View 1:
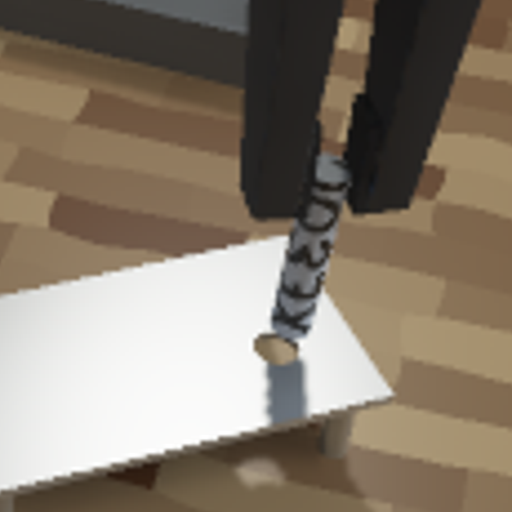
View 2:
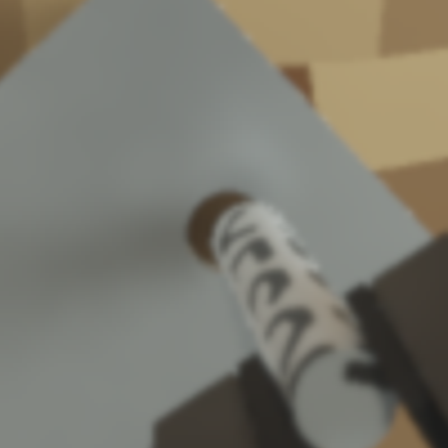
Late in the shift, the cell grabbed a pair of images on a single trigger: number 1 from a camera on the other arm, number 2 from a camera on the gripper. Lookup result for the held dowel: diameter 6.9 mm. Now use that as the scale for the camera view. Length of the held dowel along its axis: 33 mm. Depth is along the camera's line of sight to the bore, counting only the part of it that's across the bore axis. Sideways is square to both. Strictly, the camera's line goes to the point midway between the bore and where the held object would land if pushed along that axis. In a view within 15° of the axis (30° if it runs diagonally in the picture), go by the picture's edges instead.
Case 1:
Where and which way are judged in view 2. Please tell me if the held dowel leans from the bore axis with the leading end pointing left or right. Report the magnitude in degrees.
left, 2.8°
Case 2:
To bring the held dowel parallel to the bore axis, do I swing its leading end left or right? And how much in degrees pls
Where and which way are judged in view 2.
right, 2.8°
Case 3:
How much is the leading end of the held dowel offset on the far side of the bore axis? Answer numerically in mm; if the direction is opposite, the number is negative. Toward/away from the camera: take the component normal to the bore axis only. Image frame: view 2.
-0.1
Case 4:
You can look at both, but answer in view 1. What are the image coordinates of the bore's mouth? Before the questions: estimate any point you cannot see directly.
[276, 347]
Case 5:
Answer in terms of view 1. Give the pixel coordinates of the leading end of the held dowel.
[290, 324]
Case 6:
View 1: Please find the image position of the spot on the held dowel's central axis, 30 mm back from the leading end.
[324, 185]
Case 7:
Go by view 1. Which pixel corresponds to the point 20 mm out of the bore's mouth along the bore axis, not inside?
[291, 257]
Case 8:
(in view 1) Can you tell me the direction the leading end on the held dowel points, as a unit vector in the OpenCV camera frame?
[-0.07, 0.79, 0.61]
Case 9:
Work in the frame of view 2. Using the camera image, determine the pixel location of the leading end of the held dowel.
[252, 242]
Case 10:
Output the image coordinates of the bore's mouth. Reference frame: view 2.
[227, 232]
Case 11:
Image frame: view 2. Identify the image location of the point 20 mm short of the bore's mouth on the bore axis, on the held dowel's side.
[258, 314]
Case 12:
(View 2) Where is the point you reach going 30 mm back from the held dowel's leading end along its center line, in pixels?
[333, 380]
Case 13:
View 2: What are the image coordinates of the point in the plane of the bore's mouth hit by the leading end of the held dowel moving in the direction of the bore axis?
[244, 223]
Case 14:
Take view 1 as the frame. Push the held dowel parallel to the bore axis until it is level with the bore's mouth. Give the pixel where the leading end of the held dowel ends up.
[286, 347]
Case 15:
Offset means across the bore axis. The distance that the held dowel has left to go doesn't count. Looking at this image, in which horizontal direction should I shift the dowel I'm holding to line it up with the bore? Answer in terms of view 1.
To the left.
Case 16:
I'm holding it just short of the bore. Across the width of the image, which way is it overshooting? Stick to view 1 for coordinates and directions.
To the right.
